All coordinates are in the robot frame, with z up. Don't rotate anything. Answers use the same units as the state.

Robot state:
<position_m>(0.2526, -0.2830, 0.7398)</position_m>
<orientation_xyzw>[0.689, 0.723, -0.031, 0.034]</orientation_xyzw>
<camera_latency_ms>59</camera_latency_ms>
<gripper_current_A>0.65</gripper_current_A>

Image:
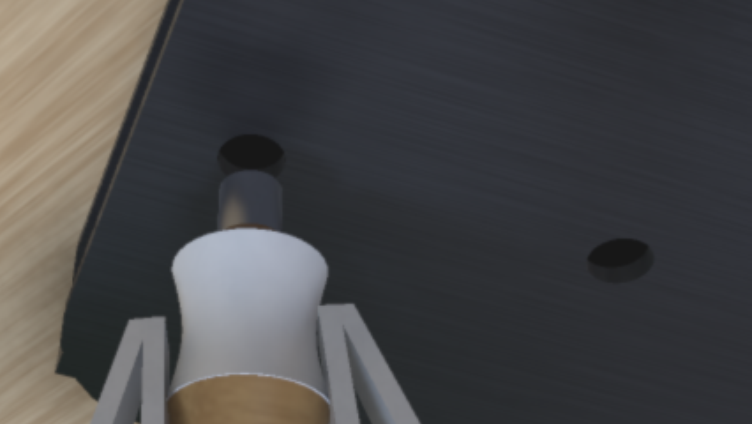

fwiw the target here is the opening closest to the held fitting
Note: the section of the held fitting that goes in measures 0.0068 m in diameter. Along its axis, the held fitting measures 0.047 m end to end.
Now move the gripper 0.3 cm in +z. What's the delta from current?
(0.0000, 0.0000, 0.0030)
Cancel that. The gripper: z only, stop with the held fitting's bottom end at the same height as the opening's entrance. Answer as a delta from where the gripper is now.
(0.0000, 0.0000, -0.0044)
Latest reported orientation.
[0.689, 0.723, -0.031, 0.034]
